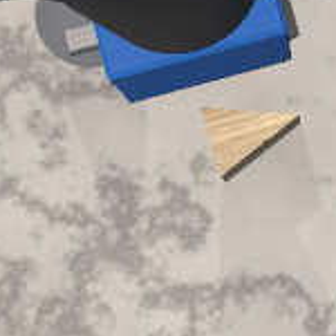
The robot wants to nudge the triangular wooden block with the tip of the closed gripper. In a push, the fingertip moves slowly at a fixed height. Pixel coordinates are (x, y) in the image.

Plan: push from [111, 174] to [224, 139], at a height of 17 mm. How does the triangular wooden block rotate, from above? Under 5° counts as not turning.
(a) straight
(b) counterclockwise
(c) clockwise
a
